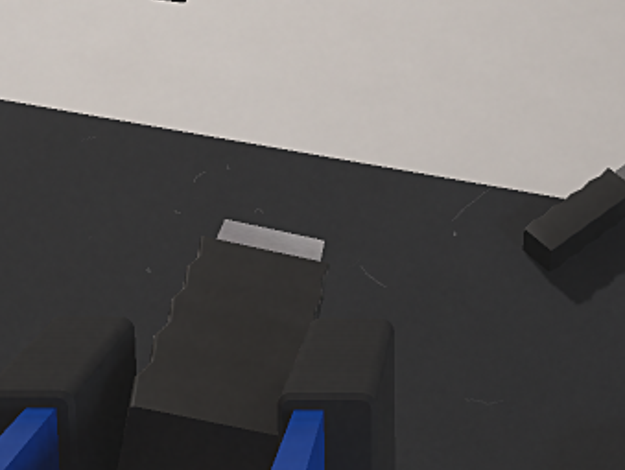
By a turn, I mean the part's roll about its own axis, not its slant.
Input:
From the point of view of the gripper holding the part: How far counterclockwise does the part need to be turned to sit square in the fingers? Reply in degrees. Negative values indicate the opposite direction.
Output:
14
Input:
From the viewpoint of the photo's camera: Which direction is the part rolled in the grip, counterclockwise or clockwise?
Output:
Clockwise
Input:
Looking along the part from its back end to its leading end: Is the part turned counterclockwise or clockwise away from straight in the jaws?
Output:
Clockwise
